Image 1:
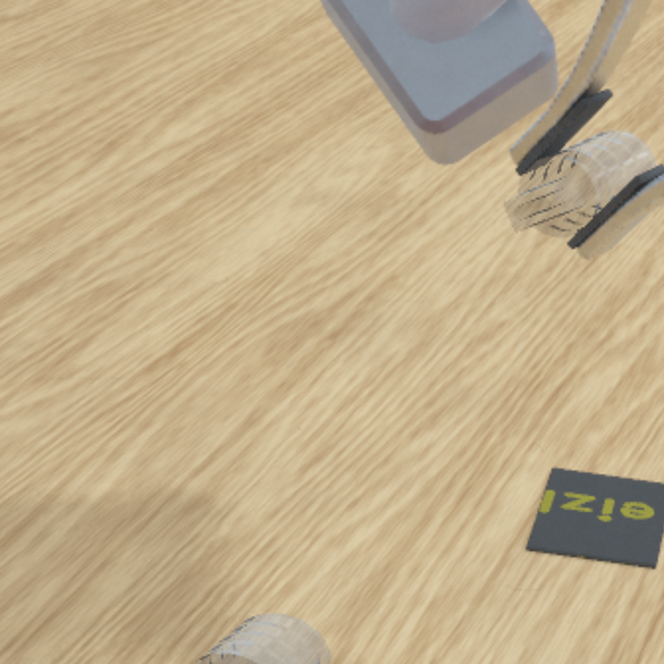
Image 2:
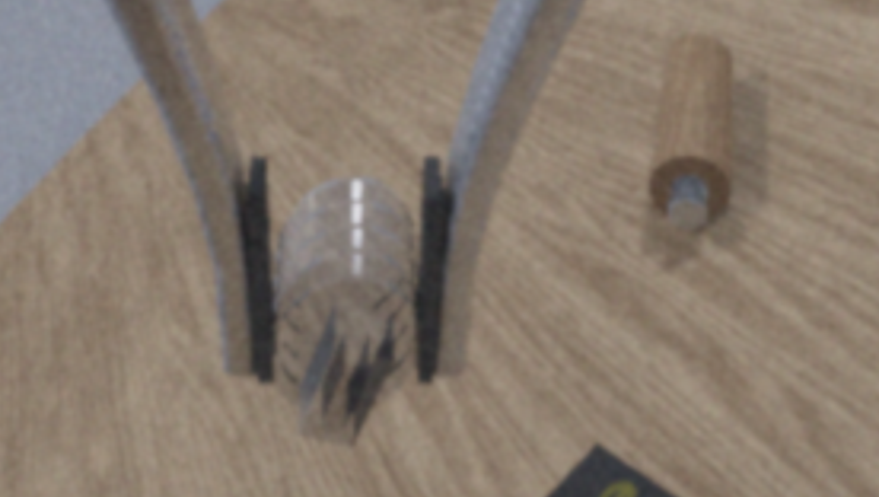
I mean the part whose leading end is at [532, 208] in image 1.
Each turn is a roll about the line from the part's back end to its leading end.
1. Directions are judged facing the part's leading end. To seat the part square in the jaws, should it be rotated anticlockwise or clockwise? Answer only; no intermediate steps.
Anticlockwise
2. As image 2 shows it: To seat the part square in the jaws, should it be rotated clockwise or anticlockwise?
Anticlockwise
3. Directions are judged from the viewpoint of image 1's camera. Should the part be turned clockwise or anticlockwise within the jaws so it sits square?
Anticlockwise
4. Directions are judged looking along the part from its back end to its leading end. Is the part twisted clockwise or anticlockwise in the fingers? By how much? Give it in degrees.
18 degrees anticlockwise
